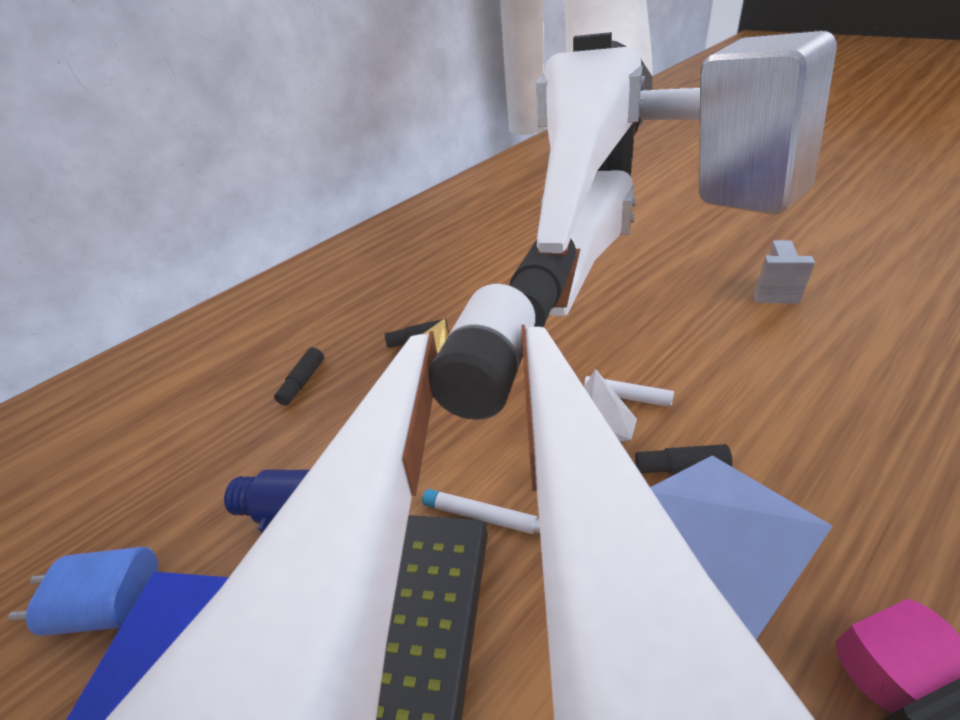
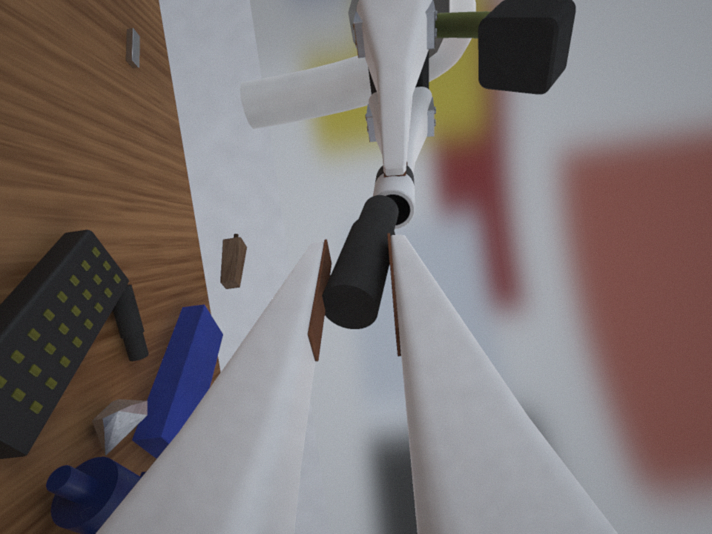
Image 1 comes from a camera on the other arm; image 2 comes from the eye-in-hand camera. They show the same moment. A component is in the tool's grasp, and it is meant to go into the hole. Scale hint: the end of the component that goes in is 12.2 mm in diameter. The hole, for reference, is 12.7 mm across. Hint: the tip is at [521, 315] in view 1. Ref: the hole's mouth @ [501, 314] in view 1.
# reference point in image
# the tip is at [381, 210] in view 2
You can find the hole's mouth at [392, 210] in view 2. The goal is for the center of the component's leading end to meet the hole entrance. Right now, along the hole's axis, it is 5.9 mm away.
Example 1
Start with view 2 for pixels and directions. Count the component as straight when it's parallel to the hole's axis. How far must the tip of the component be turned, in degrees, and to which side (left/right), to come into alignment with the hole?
6 degrees, left
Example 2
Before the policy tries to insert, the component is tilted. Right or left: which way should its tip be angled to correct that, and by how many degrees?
Left, 6 degrees
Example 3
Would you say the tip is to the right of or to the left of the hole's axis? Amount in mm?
4.1 mm left
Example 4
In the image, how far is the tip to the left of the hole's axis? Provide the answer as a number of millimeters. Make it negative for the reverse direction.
4.1
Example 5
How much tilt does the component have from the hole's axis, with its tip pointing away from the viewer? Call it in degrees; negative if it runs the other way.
-1
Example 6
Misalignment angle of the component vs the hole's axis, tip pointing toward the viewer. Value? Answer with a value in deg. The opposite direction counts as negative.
1
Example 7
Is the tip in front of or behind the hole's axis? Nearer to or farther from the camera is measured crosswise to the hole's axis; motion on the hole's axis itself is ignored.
In front
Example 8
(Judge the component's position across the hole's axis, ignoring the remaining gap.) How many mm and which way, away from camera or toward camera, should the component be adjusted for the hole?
2.7 mm away from the camera.
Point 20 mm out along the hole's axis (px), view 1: [519, 276]
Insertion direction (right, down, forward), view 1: [-0.27, 0.57, -0.78]
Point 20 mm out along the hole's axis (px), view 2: [390, 239]
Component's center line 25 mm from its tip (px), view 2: [367, 250]
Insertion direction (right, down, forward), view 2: [0.11, -0.59, 0.80]
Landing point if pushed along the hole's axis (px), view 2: [381, 202]
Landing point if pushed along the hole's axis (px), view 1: [516, 328]
